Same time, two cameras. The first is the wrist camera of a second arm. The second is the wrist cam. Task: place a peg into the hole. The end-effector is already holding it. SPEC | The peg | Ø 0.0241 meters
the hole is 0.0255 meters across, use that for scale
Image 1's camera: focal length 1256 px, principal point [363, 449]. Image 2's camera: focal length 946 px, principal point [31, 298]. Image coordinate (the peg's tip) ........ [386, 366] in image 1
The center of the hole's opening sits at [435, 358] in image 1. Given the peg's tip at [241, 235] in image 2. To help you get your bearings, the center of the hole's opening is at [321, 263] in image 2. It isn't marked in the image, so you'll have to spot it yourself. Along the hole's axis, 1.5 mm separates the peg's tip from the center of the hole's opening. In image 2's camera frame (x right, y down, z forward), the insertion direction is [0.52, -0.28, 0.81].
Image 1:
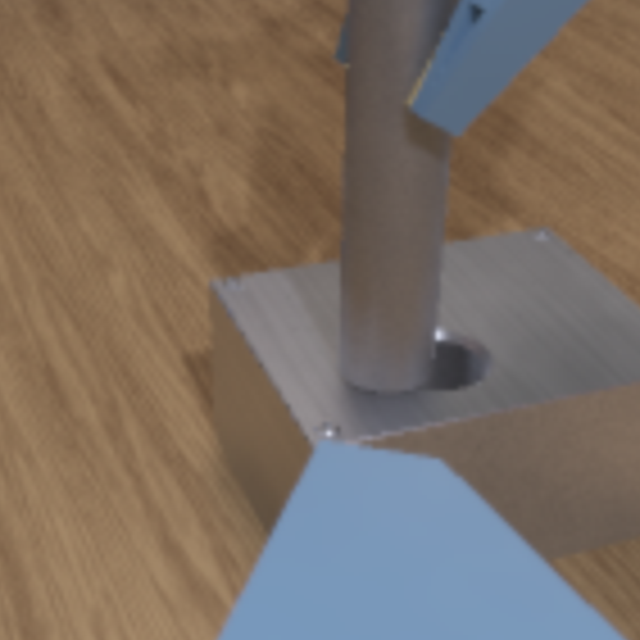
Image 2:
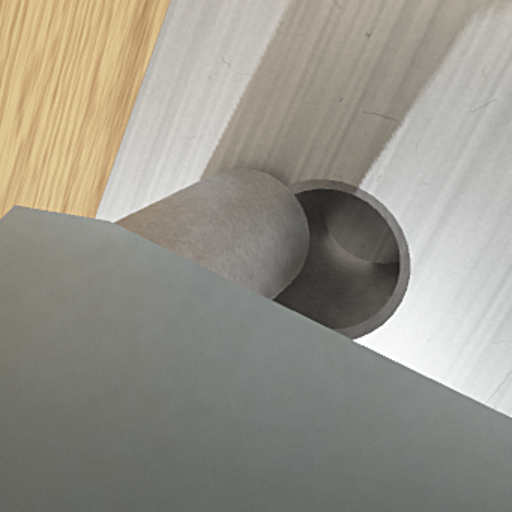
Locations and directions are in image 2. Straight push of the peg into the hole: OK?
Not yet. Move the peg 14 mm right and 3 mm down in the image. Then slide it straight in.
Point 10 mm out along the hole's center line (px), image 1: [438, 325]
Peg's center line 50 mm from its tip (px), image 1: [395, 180]
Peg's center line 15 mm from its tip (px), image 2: [211, 255]
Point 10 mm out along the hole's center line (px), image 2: [304, 278]
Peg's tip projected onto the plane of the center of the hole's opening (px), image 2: [244, 233]
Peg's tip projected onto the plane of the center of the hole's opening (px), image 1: [385, 371]
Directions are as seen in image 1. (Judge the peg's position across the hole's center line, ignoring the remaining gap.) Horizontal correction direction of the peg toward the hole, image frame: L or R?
R
